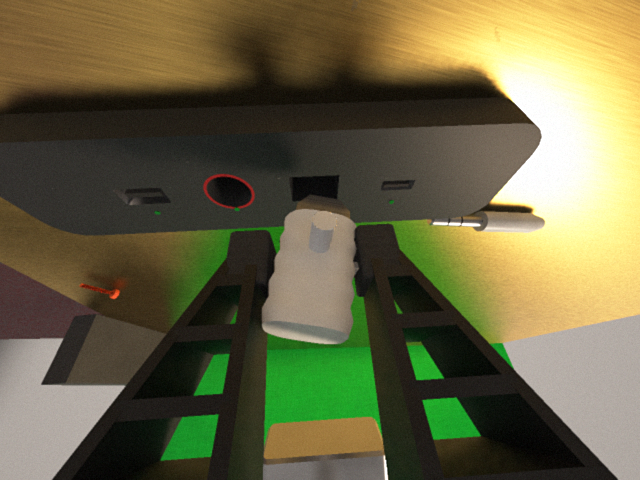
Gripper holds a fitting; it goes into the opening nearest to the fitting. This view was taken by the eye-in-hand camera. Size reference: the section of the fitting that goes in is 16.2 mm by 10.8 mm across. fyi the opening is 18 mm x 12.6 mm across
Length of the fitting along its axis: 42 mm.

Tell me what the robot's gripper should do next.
Tilt the fitting's rear end 10 degrees right, pivoting on its leading end. Turn it 7 degrees counterclockwise, as seen from its rear end. Shift the fitting 3 mm left and 4 mm to the far side. Then slide it straight in.

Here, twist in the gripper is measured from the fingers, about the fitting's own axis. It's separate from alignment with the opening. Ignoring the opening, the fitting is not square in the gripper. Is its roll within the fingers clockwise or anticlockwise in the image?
Clockwise
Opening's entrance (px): [314, 189]
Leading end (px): [323, 204]
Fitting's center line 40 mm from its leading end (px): [305, 326]
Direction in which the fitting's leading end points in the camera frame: [0.12, -0.83, 0.55]
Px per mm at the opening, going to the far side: 1.9
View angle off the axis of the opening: 45 degrees
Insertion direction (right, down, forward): [-0.06, -0.84, 0.54]
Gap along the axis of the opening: 11 mm
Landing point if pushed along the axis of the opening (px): [321, 180]
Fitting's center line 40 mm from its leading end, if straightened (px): [334, 327]
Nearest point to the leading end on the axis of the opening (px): [315, 212]
